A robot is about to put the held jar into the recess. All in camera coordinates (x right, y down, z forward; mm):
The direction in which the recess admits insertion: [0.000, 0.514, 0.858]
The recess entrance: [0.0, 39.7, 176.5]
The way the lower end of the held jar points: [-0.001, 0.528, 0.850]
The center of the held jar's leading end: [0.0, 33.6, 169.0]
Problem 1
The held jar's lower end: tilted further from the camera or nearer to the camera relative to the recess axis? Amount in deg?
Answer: nearer, 1 degree
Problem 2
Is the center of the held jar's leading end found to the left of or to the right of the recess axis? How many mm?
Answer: 0.0 mm
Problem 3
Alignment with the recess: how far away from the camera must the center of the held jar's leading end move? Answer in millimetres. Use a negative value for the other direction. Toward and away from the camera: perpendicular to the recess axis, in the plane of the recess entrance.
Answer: -1.4
